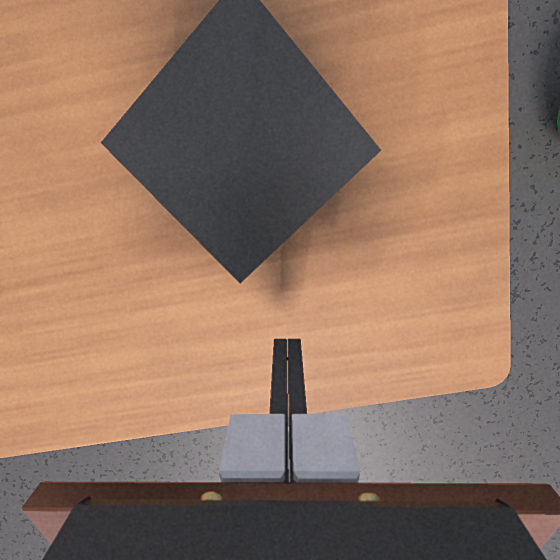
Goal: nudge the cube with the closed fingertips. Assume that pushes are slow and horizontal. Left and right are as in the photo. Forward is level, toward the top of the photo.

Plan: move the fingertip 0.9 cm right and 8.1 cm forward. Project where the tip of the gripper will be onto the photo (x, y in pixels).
(312, 159)

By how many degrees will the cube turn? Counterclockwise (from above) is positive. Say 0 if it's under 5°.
30

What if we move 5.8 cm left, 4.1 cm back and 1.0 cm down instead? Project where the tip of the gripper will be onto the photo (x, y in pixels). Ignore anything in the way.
(174, 416)
